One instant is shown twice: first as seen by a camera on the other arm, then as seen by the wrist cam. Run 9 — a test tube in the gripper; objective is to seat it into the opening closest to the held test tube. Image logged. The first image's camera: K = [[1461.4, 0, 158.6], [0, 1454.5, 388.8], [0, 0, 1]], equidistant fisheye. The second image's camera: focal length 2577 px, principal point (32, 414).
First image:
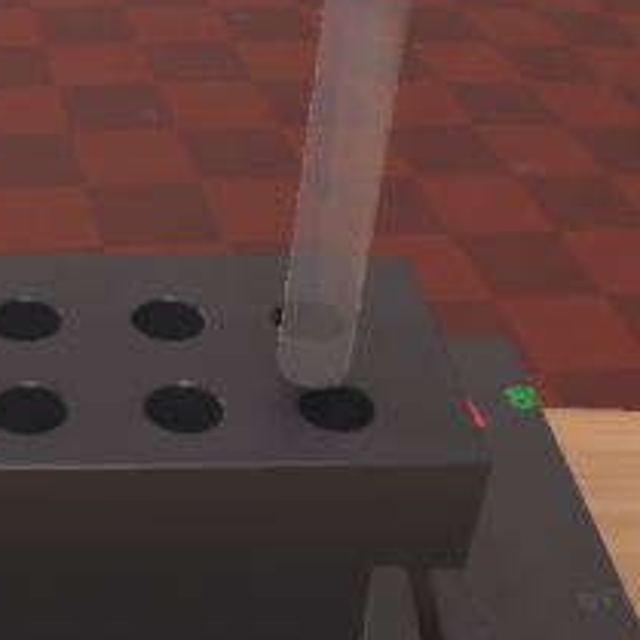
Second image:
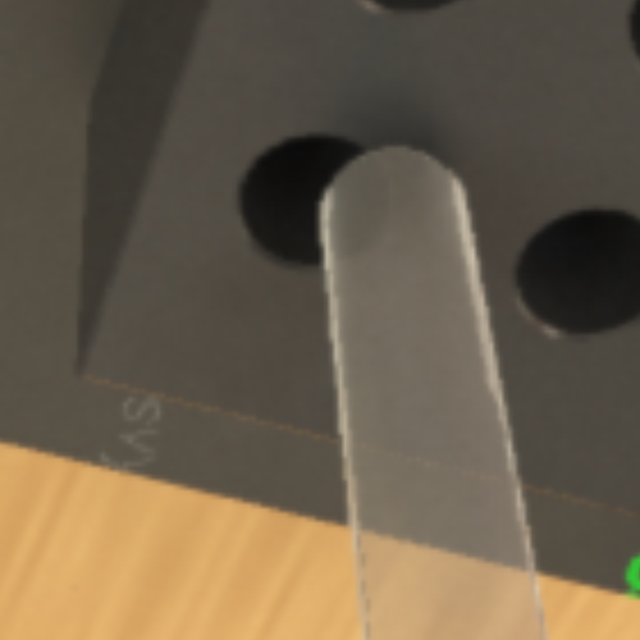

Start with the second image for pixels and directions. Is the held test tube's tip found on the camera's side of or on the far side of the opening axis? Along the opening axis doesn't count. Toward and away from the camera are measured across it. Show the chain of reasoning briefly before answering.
The second image: tip at (392, 204), opening at (315, 203)
The first image: tip at (311, 369), opening at (336, 405)
Let g be the gap along the axis, d the offset away from the second image's camera, and s the offset to the right in the second image
s ≈ 4.4 mm
In the second image it looks 0.5 mm out along the axis: 0.51 g + 0.86 d - 0.02 s = 0.5
In the first image it looks 3.6 mm out along the axis: 0.8 g + 0.4 d + 0.45 s = 3.6
Solving: g = 2.4 mm, d = -0.7 mm
Final answer: camera's side

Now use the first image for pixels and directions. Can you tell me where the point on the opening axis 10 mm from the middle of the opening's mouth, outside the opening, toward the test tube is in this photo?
(348, 334)

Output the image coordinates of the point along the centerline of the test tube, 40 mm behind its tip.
(360, 47)

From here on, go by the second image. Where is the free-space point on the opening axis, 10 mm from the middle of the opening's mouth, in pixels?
(323, 295)

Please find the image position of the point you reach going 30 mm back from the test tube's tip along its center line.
(437, 523)

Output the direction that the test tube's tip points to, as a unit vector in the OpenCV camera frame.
[0.04, -0.58, 0.82]

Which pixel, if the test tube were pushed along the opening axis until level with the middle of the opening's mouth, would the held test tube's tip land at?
(389, 183)

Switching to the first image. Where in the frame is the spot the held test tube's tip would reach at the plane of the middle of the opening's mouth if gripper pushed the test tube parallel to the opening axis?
(308, 386)
